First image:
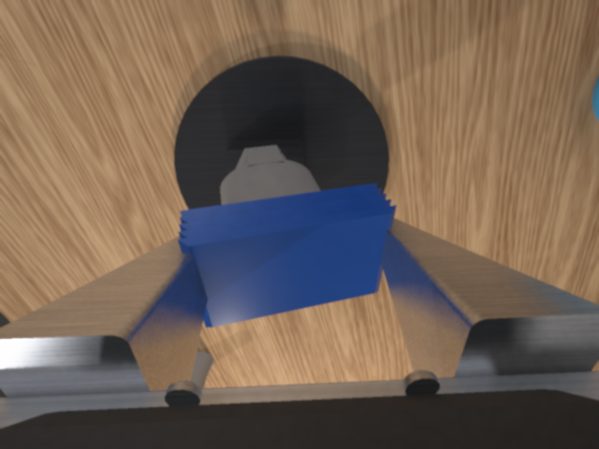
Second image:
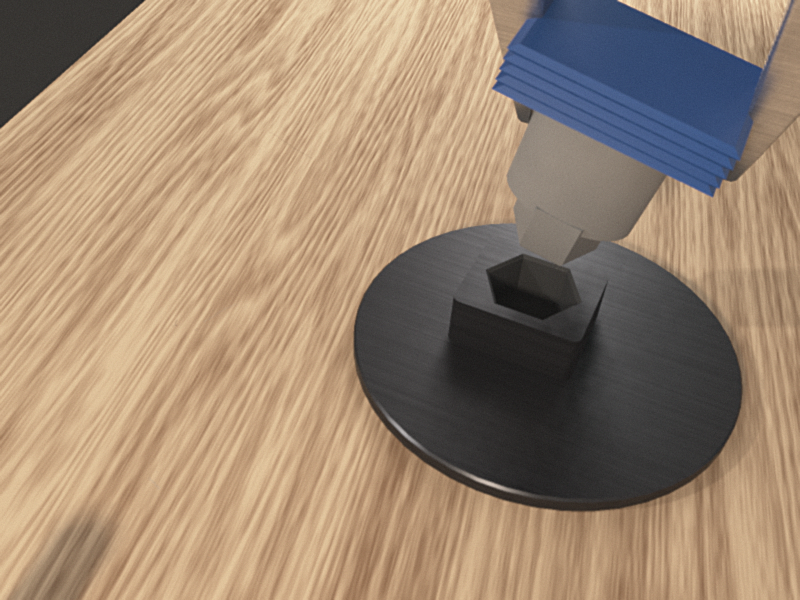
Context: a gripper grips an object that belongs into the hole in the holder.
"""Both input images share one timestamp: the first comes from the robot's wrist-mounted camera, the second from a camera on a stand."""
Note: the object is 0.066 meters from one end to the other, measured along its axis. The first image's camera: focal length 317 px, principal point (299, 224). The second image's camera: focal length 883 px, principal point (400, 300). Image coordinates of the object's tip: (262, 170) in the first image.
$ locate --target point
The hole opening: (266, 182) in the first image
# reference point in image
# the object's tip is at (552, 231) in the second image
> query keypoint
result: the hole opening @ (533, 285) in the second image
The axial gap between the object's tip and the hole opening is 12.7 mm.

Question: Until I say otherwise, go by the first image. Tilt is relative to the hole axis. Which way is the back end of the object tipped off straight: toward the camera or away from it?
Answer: The back end is tipped away from the camera.
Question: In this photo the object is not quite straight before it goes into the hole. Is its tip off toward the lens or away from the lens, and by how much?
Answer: Toward the lens, 5°
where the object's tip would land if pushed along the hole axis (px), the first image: (264, 161)
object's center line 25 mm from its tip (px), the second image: (583, 173)
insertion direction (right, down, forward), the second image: [-0.07, 0.74, 0.67]
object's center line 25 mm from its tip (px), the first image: (272, 199)
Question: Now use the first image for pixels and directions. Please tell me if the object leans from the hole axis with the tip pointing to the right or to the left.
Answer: left
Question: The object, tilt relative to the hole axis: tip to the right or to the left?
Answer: left
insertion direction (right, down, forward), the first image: [-0.03, -0.49, 0.87]
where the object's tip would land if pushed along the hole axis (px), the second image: (545, 264)
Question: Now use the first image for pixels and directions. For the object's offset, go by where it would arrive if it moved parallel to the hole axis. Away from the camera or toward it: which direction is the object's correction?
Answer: Away from the camera.
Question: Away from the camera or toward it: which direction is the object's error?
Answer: Toward the camera.
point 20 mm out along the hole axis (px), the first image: (263, 199)
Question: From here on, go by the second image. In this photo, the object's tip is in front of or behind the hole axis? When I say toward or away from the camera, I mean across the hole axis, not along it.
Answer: behind
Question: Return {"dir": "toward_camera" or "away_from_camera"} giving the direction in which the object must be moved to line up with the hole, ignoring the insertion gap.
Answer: {"dir": "toward_camera"}
